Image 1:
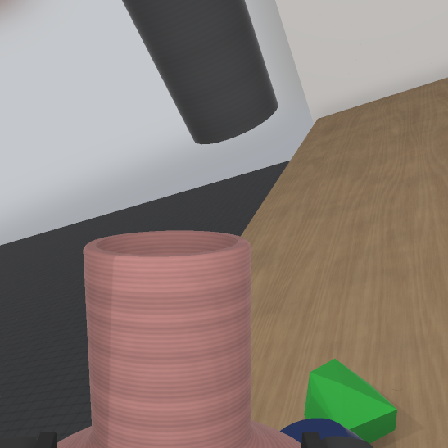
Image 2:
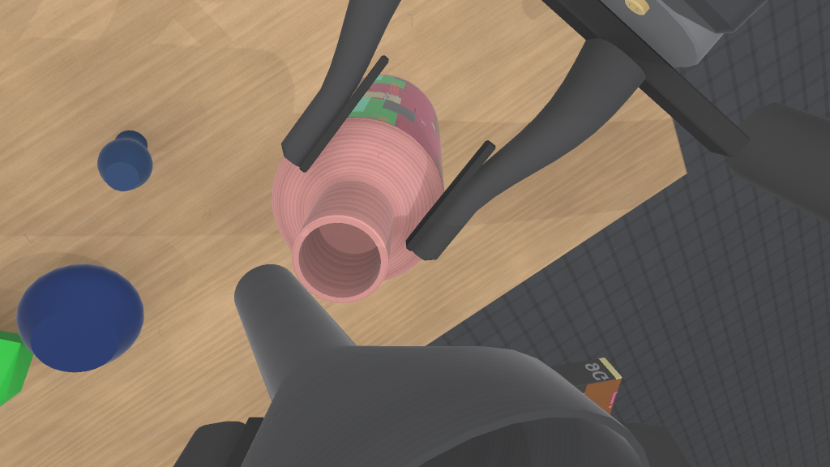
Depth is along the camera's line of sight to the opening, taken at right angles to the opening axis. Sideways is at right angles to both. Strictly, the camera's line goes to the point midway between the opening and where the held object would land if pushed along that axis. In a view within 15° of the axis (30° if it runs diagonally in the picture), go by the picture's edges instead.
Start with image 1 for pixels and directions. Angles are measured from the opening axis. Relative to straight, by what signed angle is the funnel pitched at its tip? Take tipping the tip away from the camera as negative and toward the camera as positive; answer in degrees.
-19.5°
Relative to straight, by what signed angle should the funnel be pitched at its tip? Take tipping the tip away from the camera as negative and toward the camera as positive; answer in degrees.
+19.5°
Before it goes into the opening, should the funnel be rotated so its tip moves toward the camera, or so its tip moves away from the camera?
It should be rotated so its tip moves toward the camera.
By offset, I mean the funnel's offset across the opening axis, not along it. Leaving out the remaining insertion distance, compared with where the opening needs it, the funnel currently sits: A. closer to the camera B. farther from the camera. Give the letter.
B
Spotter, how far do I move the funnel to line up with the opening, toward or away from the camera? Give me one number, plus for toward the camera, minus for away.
+7 mm
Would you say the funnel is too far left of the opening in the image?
No
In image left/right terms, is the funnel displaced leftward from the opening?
No
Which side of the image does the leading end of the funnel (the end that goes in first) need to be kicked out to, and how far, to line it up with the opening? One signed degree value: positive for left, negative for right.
22.1°
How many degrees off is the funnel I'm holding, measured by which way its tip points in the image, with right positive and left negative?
22.1°
